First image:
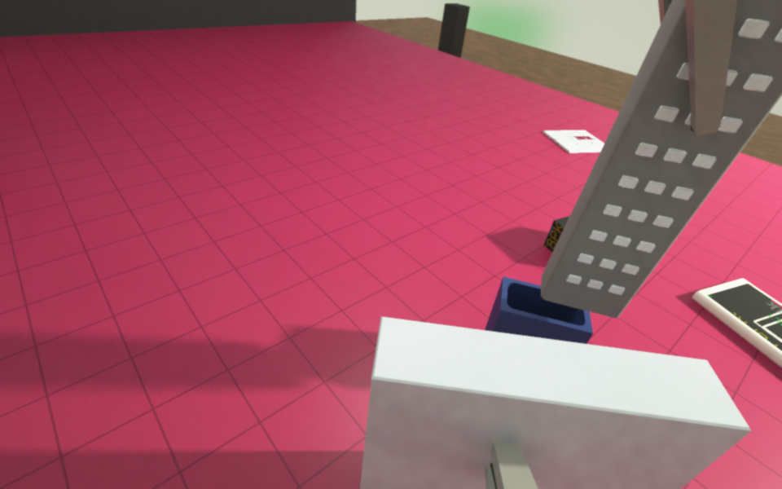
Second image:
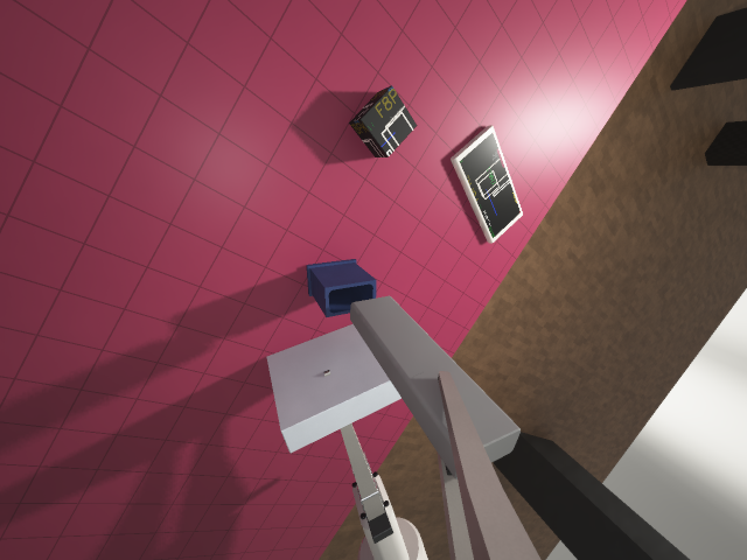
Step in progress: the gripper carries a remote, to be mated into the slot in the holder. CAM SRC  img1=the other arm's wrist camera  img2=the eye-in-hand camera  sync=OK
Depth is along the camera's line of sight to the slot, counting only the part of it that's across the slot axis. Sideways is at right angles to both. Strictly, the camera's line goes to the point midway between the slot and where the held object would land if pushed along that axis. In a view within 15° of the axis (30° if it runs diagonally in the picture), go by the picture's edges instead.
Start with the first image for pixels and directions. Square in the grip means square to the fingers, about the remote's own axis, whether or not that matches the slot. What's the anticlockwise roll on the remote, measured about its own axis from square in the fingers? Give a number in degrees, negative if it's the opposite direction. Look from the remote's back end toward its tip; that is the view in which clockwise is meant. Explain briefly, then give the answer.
Across its tip, its midline runs from [541, 286] to [615, 305]
Square in the fingers, that would run from [541, 286] to [615, 305]
So it's rolled about 0°
=> 0
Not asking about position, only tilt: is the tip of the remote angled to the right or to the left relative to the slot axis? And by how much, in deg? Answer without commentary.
2° left
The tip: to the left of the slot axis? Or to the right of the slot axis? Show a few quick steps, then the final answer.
Tip at [578, 296], slot at [545, 303]
Gap along the axis ≈ 12.6 mm
Pushed straight in, it lands at [568, 315]
Its miss has a component of 26.2 px to the right
Scale that way ≈ 2.29 px/mm
Offset = 26.2 / 2.29 = 11.4 mm
=> right
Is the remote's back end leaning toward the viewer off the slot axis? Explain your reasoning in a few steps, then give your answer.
If it were straight, the remote would be seen about 53° from end-on
It's seen about 48° from end-on
Its back end leans 53 - 48 = 5° toward the viewer, so its tip points away from the viewer
=> yes
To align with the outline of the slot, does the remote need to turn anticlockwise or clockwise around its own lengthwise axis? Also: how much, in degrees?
1° anticlockwise
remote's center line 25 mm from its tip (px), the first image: [601, 256]
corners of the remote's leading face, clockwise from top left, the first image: [542, 275], [613, 293], [617, 318], [541, 299]
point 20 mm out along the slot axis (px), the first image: [559, 272]
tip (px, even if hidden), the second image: [370, 307]
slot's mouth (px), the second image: [351, 298]
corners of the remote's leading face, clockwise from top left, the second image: [351, 302], [390, 295], [388, 312], [350, 320]
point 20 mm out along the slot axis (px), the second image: [361, 309]
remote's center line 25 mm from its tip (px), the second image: [385, 326]
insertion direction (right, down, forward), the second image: [-0.41, -0.33, 0.85]
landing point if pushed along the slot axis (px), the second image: [364, 301]
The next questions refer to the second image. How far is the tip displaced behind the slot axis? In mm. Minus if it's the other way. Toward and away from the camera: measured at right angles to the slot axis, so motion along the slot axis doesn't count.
10.0
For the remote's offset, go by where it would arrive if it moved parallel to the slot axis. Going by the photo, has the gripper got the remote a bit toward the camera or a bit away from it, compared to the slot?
A bit away from the camera, 10.0 mm.
